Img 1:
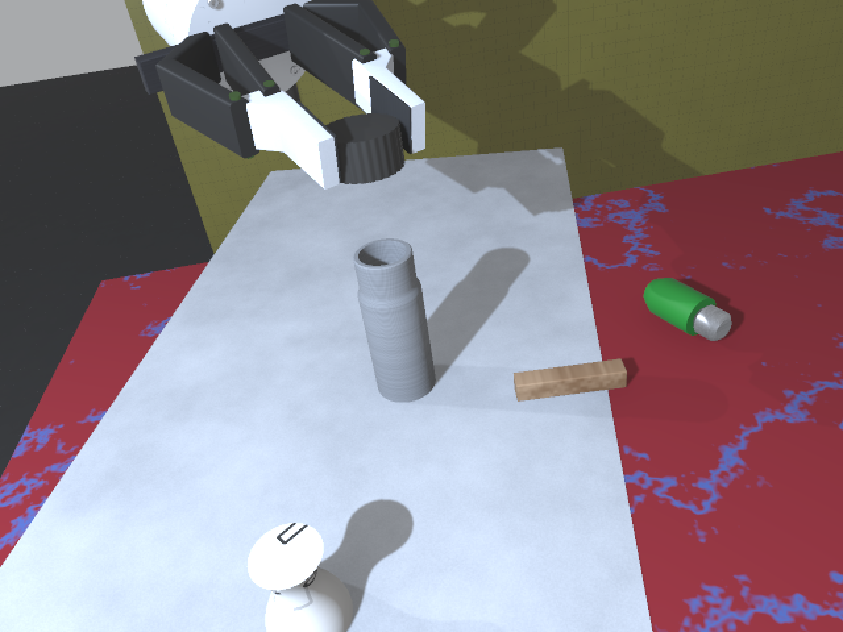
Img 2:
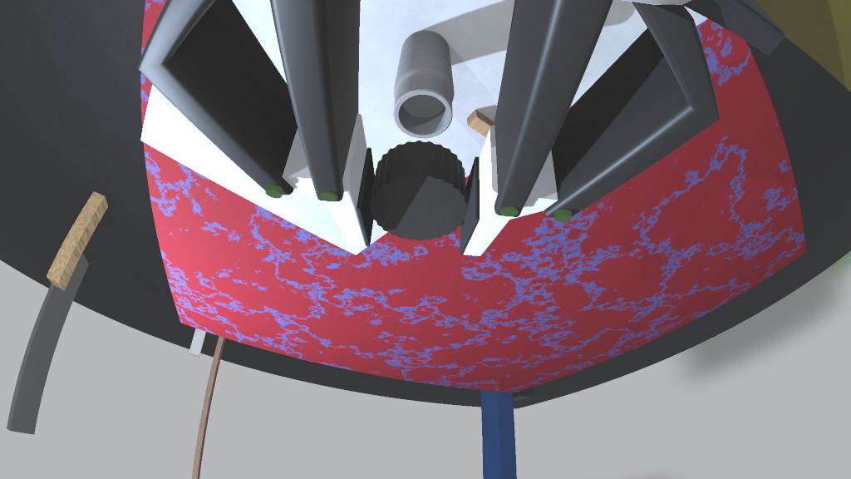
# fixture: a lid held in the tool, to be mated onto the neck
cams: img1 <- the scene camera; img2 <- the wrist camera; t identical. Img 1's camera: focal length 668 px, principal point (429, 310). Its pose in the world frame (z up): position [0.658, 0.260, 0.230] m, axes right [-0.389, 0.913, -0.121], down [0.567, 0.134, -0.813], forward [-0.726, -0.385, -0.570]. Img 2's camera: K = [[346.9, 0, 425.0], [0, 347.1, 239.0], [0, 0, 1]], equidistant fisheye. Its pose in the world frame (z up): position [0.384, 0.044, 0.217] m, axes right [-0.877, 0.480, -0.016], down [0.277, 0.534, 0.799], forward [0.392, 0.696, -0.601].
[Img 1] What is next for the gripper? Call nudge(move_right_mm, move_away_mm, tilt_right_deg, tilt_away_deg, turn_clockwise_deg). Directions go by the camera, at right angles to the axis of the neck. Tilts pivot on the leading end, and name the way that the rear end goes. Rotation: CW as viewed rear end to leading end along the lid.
nudge(0.1, 0.0, 0, 0, 0)
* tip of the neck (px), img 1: (382, 252)
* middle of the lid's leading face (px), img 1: (366, 167)
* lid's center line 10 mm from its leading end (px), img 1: (362, 144)
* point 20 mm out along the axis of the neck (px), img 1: (375, 213)
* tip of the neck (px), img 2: (422, 115)
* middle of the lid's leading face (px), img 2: (420, 176)
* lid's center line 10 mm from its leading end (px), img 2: (419, 195)
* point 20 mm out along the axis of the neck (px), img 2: (421, 141)
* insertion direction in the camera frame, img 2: [0.02, -0.80, 0.60]
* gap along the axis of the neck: 41.9 mm
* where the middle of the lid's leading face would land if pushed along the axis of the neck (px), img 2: (422, 115)
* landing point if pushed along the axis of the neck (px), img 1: (382, 252)

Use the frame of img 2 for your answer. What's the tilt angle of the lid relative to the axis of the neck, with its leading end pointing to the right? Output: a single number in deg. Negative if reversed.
0
